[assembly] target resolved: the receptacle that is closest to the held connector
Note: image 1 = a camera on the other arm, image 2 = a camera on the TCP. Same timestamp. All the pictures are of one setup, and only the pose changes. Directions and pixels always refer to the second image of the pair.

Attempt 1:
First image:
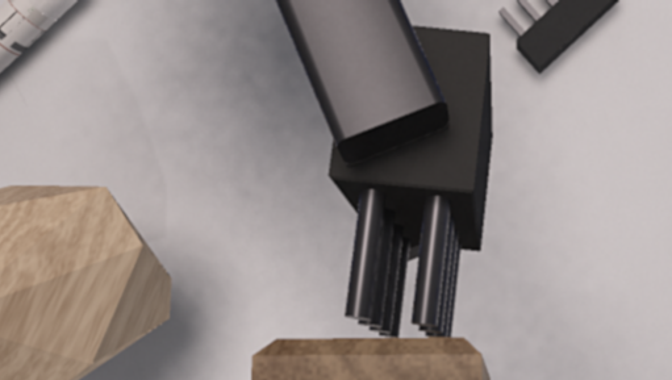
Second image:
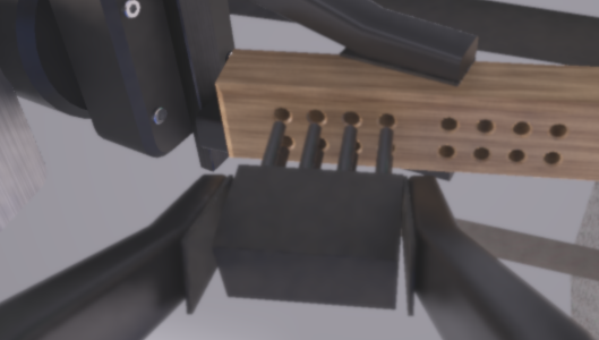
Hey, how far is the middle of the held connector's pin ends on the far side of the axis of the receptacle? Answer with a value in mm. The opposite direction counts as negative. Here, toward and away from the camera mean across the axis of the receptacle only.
0
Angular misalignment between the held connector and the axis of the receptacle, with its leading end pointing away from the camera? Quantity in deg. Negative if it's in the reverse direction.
-6
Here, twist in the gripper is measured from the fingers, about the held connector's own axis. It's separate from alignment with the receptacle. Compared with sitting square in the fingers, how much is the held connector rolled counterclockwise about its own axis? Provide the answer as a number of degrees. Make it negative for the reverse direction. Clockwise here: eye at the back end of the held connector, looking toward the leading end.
0
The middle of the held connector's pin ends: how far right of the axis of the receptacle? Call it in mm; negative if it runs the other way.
0
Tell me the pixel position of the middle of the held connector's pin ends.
(333, 141)
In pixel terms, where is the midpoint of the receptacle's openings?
(334, 132)
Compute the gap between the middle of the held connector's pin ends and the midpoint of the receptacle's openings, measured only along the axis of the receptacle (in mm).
3

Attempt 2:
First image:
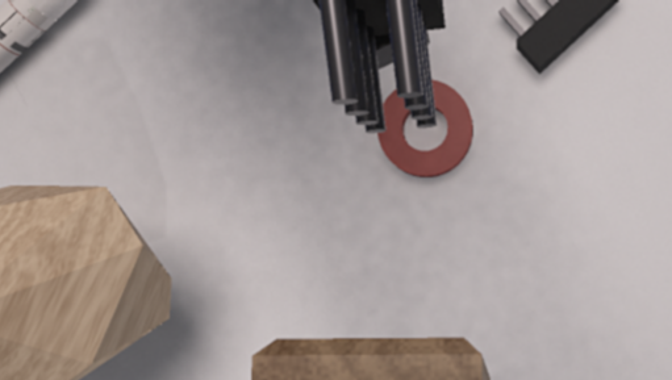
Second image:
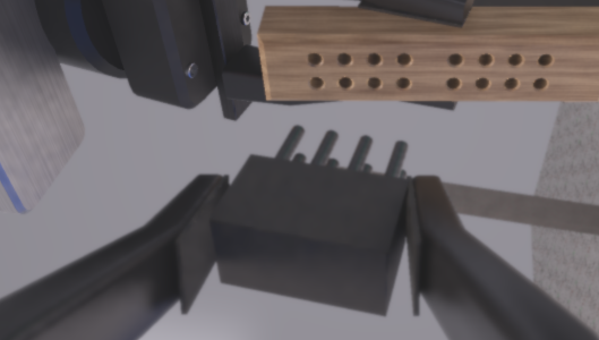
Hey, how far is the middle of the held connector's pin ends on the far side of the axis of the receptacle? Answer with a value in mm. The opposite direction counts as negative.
-2
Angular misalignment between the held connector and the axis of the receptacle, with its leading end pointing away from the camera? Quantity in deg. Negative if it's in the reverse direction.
+5
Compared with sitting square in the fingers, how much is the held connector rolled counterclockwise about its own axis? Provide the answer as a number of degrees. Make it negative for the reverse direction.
-1
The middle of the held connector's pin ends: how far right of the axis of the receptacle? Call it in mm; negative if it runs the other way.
-1
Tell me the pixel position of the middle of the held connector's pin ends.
(349, 152)
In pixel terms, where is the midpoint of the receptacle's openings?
(359, 72)
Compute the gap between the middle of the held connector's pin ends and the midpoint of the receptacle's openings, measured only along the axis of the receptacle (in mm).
33

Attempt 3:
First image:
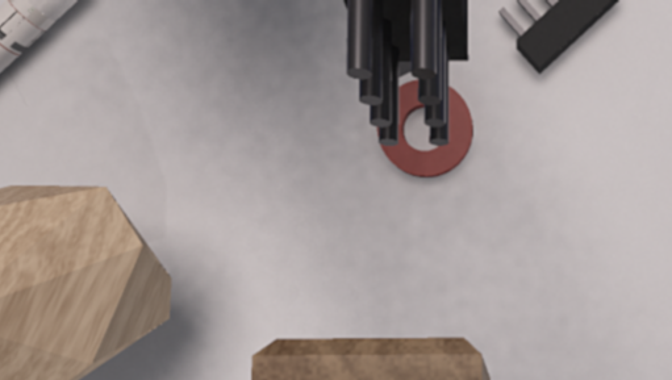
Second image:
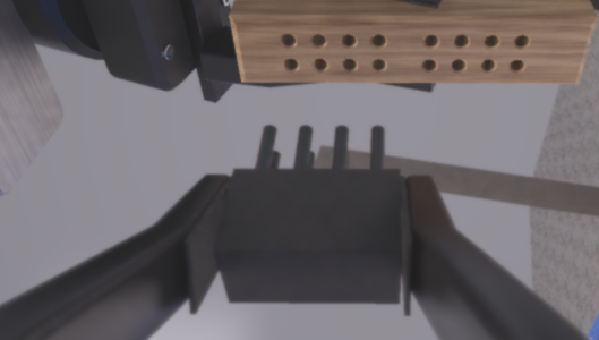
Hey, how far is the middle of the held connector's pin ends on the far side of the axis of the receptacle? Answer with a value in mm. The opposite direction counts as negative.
0
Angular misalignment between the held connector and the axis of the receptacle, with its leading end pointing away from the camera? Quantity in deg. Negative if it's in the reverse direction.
0
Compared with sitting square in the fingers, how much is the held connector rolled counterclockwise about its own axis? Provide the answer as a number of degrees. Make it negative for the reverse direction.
0
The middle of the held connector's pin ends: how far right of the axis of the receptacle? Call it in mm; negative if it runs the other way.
0
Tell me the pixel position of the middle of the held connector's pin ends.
(325, 142)
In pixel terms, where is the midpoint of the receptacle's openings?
(334, 53)
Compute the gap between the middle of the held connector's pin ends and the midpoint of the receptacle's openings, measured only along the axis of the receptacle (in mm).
34

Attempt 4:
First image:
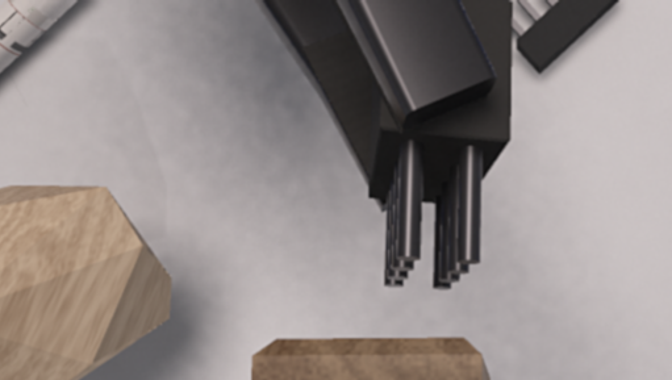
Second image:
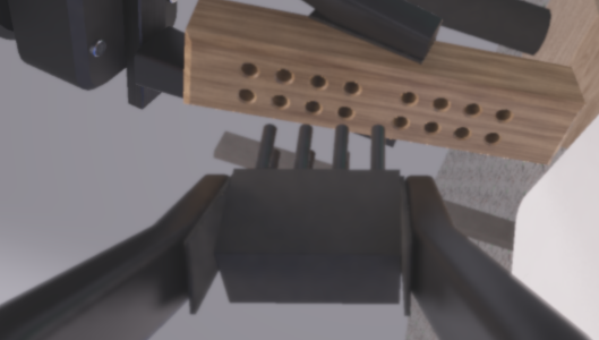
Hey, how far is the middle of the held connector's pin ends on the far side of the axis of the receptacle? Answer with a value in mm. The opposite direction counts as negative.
+3
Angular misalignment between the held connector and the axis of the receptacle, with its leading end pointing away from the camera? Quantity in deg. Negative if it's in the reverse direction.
-1
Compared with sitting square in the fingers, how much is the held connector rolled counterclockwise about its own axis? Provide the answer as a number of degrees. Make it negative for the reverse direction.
0
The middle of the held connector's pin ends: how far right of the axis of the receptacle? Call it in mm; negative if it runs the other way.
+8
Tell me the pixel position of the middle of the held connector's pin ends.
(325, 141)
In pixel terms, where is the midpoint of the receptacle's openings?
(298, 92)
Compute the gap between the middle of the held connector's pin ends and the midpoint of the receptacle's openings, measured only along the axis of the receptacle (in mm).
12

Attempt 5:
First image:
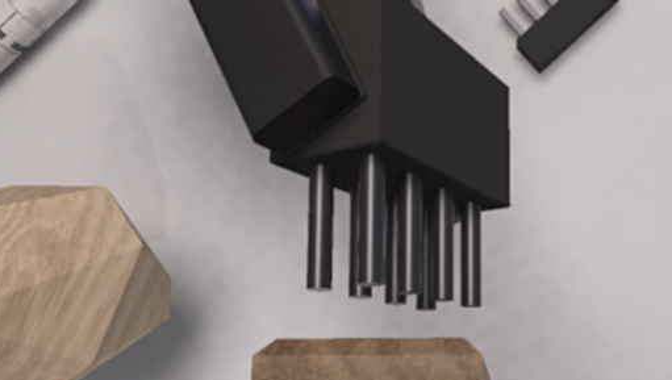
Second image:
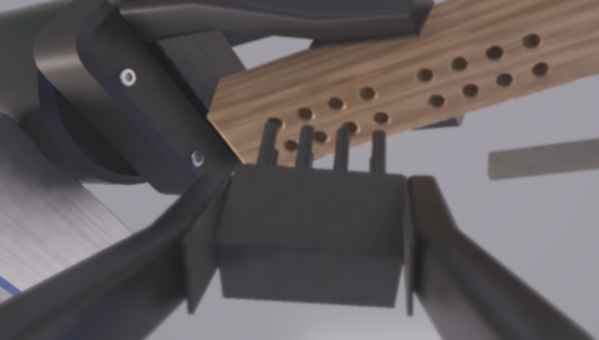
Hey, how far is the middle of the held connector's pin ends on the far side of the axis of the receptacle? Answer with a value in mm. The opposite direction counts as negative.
0
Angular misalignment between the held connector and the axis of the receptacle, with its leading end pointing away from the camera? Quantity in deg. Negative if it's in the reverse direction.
0
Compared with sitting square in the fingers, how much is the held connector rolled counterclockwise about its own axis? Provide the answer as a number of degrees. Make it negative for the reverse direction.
-5
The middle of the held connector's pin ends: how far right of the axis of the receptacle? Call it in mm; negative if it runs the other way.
0
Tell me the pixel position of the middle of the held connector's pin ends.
(325, 143)
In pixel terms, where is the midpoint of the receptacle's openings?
(327, 121)
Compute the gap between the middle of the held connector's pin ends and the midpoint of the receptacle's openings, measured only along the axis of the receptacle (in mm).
7
